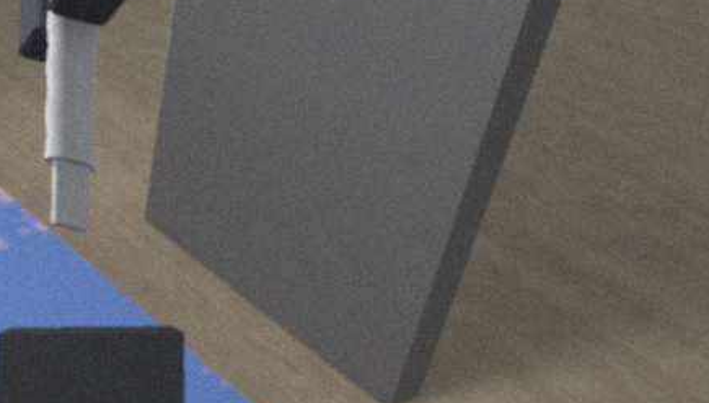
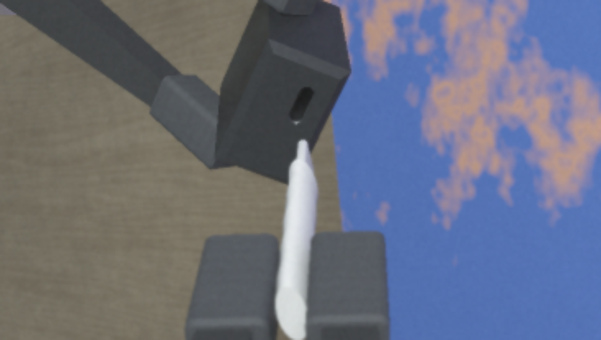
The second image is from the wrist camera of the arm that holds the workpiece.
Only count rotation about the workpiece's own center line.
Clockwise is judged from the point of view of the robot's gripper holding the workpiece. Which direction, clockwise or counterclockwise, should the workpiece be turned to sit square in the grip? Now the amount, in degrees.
Clockwise, 9°
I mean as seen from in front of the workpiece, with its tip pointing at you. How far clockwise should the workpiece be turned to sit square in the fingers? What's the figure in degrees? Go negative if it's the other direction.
-9
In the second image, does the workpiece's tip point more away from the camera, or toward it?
Away
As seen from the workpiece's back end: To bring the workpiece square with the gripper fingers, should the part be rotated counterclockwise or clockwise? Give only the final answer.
Clockwise
